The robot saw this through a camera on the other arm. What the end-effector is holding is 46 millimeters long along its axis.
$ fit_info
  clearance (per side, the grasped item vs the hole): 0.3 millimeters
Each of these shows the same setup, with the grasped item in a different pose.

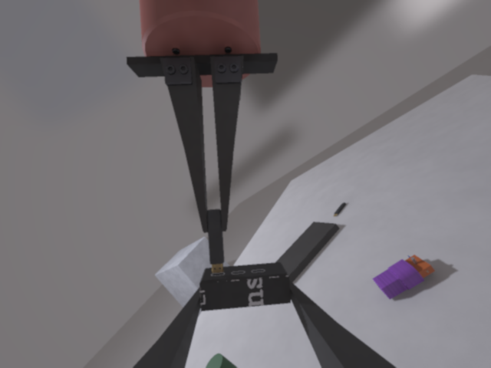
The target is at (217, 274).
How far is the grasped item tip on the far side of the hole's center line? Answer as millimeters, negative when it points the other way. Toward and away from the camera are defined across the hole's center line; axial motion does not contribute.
0.0

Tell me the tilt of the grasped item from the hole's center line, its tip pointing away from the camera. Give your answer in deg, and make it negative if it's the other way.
0
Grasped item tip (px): (217, 272)
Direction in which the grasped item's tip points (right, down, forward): [0.06, 1.00, 0.00]

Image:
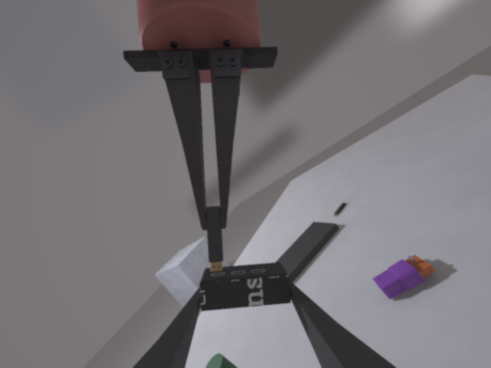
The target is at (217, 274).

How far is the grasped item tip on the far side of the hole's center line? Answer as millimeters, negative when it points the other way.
-2.7

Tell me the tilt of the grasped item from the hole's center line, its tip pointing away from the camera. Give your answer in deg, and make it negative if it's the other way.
0
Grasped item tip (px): (216, 270)
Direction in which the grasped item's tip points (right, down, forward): [0.06, 1.00, 0.00]

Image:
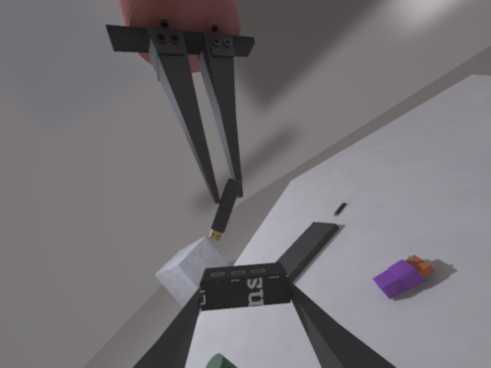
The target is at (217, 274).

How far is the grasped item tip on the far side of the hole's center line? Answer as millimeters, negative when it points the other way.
+1.1

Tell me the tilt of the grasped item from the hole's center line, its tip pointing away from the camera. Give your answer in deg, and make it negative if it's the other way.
+9
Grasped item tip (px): (214, 238)
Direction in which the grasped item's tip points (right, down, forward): [-0.33, 0.94, 0.09]

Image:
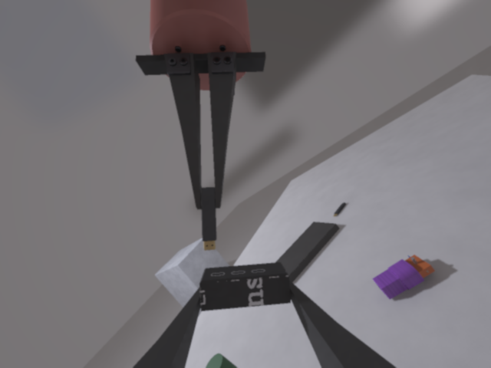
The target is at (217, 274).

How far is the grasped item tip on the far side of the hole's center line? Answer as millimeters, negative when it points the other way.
+1.4

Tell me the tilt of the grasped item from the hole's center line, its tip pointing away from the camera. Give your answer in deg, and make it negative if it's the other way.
-1
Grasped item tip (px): (209, 249)
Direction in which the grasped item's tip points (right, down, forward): [0.03, 1.00, -0.01]

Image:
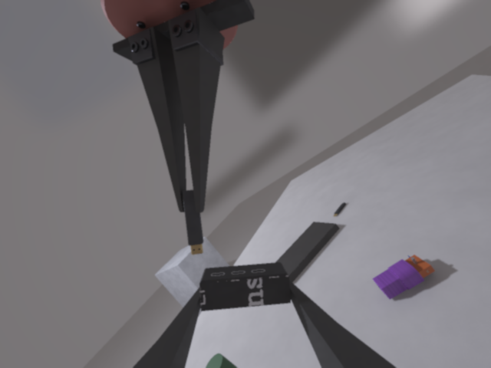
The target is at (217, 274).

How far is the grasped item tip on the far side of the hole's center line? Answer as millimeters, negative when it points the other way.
-0.3

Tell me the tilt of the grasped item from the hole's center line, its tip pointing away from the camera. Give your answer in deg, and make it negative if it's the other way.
-2
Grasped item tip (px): (197, 253)
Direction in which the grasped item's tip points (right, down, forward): [0.12, 0.99, -0.03]

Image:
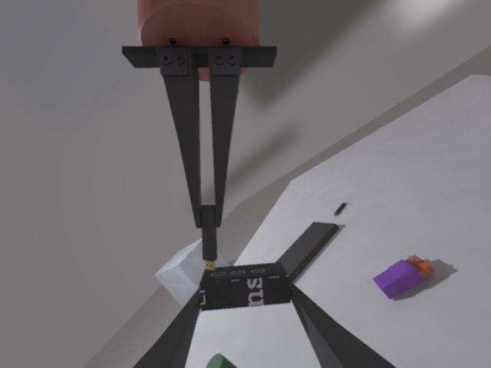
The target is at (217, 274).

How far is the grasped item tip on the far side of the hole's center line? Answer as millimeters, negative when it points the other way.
-2.5
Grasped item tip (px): (210, 269)
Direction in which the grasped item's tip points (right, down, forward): [0.03, 1.00, 0.00]

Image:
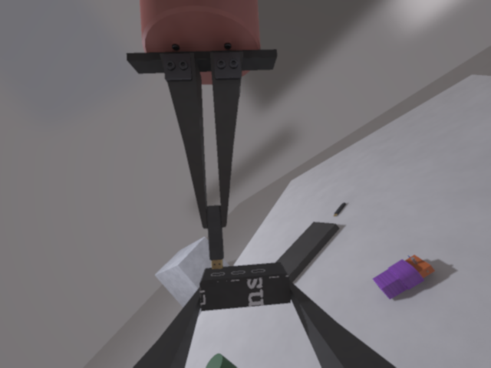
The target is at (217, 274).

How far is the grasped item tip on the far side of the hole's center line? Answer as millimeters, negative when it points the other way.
+0.2

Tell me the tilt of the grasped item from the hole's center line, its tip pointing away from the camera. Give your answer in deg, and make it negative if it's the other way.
0
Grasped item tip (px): (217, 268)
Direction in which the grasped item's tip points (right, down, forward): [0.06, 1.00, 0.00]

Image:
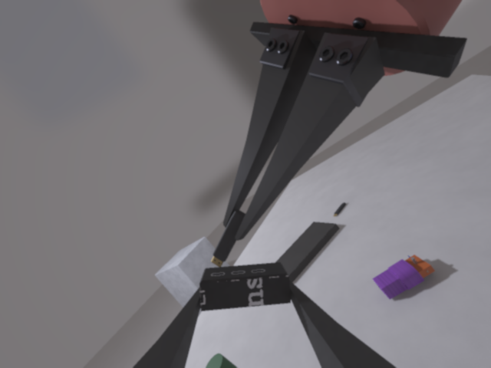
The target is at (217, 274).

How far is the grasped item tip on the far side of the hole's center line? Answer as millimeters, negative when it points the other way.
+0.9

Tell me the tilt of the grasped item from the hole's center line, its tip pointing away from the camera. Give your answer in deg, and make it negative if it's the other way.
+25
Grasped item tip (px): (216, 264)
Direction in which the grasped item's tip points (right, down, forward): [-0.42, 0.85, 0.31]
